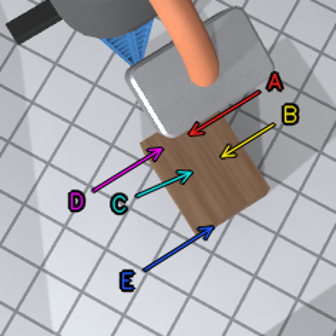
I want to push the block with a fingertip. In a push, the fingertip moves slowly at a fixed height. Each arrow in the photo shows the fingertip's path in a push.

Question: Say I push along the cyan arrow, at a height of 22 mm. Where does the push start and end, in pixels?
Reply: From (137, 196) to (190, 172)

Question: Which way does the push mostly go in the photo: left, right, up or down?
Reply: right

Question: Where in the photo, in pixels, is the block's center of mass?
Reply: (204, 170)

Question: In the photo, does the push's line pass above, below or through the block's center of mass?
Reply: Through it

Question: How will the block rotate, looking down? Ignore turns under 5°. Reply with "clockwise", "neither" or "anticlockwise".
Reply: neither
